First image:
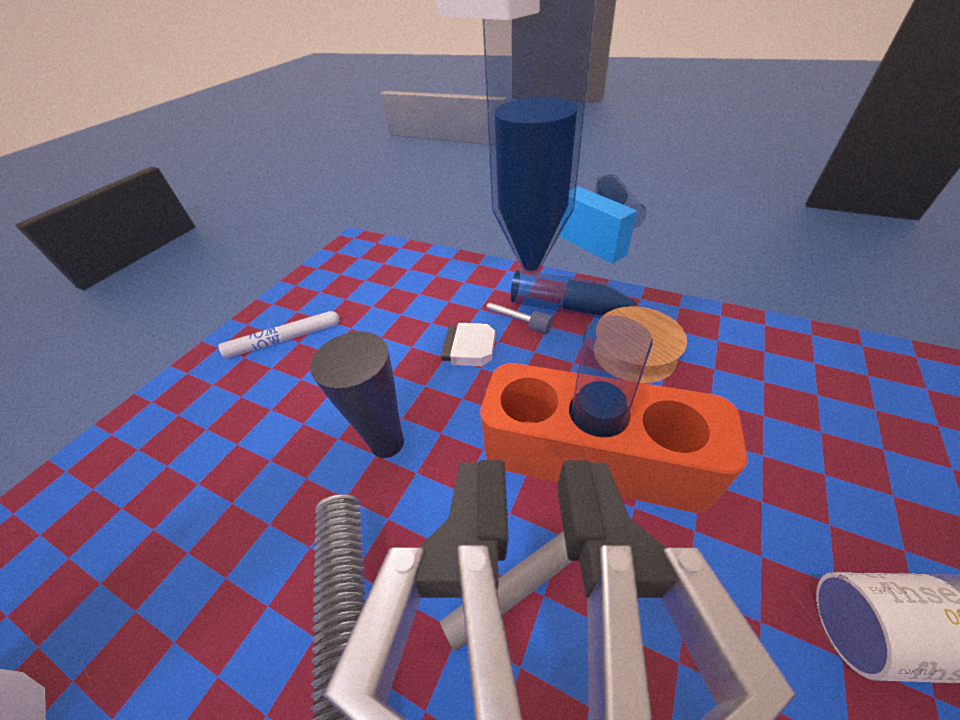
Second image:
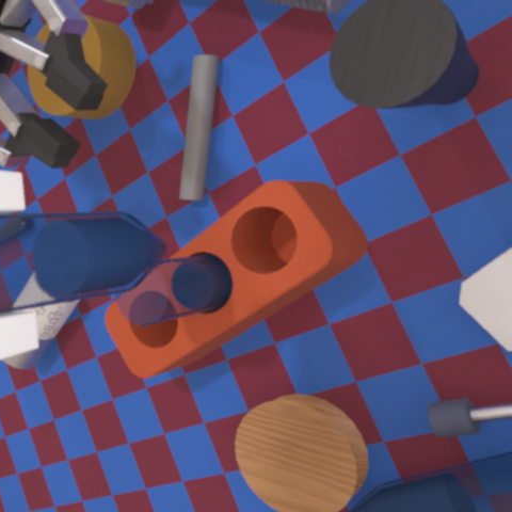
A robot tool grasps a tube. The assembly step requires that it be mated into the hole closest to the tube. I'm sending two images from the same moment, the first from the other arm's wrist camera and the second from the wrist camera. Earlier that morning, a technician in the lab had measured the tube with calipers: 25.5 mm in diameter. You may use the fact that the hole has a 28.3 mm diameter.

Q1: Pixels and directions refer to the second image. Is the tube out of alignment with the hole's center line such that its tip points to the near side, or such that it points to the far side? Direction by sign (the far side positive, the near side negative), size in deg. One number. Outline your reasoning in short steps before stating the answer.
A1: Tip at [158, 248]
50 mm back along its center line: [57, 258]
If it were straight, that would be at [58, 258]
The difference has a component of 0.2 px to the far side
At about 2.61 px/mm, that's 0.2 / 2.61 = 0.1 mm
Its rear end leans asin(0.1 / 50) = 0° that way
Answer: 0

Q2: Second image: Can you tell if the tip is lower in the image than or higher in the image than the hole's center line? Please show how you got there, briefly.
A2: Tip at [158, 248], hole at [262, 240]
Gap along the axis ≈ 76.5 mm
Pushed straight in, it lands at [262, 237]
Its miss has a component of 2.6 px toward the top of the picture
Scale that way ≈ 2.39 px/mm
Offset = 2.6 / 2.39 = 1.1 mm
Answer: higher
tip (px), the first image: [531, 268]
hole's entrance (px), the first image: [529, 399]
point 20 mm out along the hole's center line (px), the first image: [529, 372]
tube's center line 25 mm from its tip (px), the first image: [532, 199]
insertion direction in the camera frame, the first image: [0.07, 0.68, 0.73]
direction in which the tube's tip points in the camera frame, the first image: [0.07, 0.68, 0.73]
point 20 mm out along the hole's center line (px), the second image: [239, 242]
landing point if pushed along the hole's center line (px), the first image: [527, 400]

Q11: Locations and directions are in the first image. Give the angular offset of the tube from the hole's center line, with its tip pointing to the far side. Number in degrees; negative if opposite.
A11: 0
